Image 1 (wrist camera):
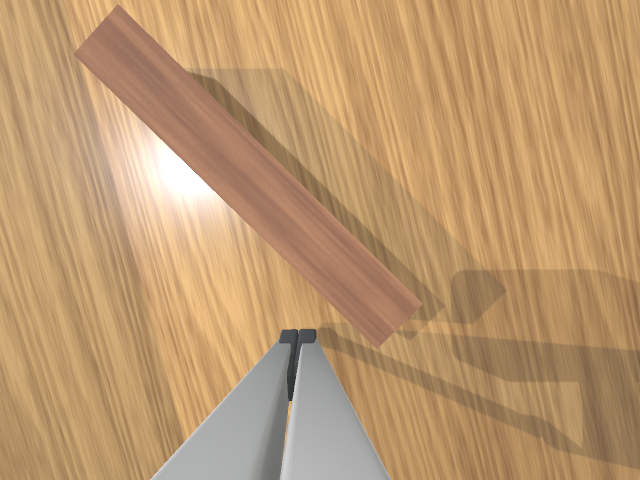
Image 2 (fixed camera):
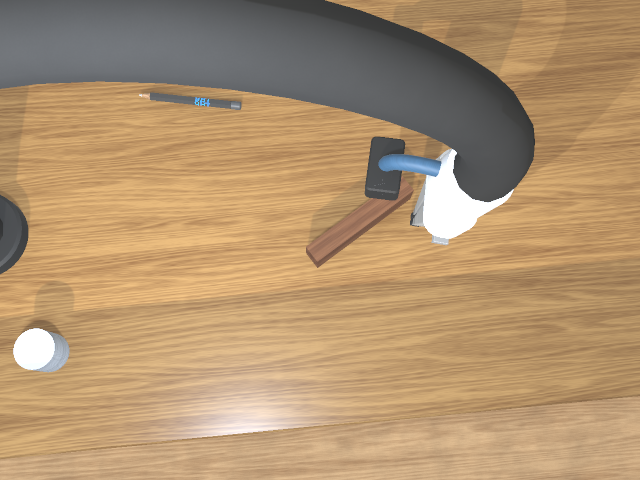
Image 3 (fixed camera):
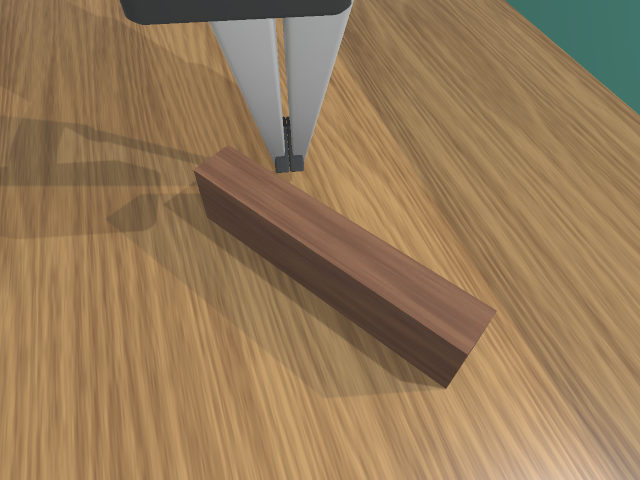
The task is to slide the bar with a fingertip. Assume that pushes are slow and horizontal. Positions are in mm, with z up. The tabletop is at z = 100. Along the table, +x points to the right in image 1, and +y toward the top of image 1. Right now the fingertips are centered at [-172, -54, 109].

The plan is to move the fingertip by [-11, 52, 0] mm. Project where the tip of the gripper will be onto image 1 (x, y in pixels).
[269, 205]

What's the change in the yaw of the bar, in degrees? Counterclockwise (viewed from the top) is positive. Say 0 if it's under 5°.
16
